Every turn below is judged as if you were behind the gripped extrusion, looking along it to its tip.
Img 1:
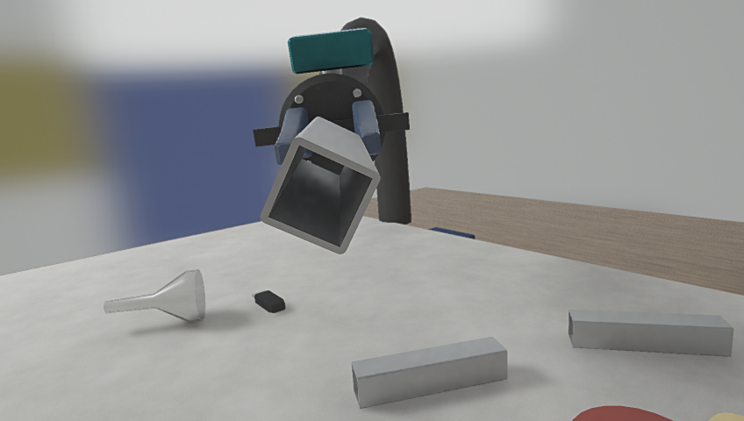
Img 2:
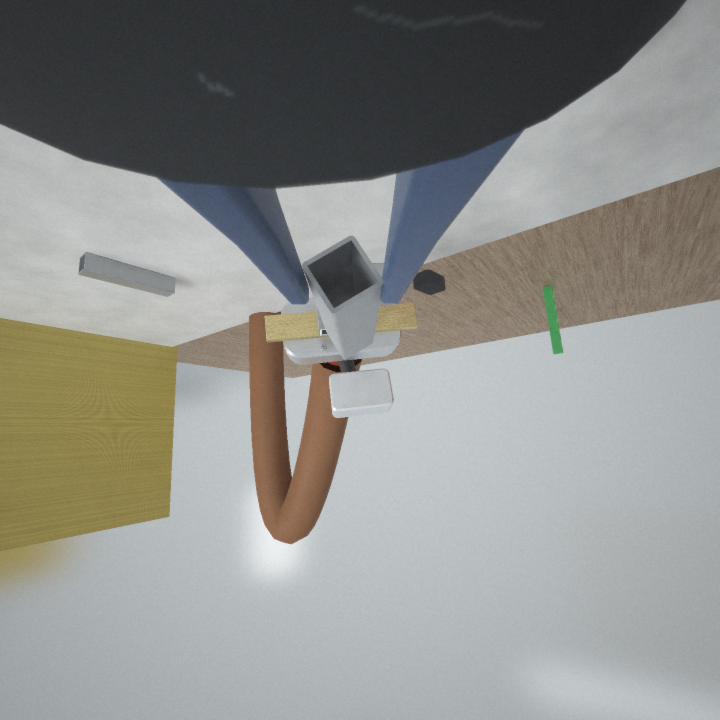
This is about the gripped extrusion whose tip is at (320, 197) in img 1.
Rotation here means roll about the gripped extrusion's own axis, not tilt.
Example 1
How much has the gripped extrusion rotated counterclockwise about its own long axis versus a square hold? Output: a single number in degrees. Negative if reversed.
31.2
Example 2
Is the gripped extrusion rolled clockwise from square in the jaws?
no
